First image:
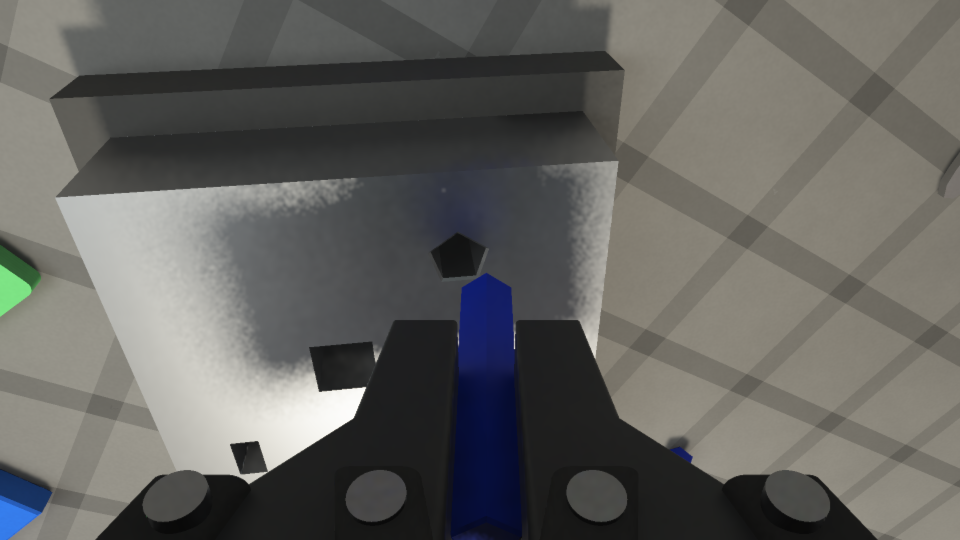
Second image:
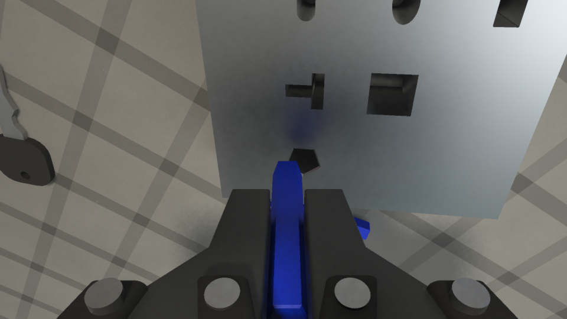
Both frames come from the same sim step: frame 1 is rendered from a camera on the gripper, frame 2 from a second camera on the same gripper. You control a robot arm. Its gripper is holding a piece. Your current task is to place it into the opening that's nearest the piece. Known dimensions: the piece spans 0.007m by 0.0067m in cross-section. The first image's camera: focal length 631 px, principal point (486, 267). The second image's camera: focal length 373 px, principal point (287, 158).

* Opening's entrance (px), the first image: (458, 259)
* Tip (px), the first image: (486, 292)
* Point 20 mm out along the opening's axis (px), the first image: (474, 348)
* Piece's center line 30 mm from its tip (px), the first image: (486, 465)
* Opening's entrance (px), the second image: (303, 161)
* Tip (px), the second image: (287, 170)
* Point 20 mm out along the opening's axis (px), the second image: (294, 214)
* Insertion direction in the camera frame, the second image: [0.13, -0.56, 0.82]
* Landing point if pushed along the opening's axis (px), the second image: (290, 155)
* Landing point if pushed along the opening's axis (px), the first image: (480, 266)
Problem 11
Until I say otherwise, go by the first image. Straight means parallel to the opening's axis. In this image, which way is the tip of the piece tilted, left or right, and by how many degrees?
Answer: Right, 7 degrees
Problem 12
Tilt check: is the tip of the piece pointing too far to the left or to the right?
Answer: right
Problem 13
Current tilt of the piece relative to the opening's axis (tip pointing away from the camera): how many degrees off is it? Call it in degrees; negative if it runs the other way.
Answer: +1
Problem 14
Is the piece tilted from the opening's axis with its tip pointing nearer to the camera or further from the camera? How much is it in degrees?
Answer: Further, 1 degree
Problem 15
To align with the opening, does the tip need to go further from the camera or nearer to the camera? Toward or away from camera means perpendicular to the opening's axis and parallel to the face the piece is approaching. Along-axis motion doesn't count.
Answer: Nearer
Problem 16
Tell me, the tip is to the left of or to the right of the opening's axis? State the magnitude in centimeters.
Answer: Right, 0.30 cm
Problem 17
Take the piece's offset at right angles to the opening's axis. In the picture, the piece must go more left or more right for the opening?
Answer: More left
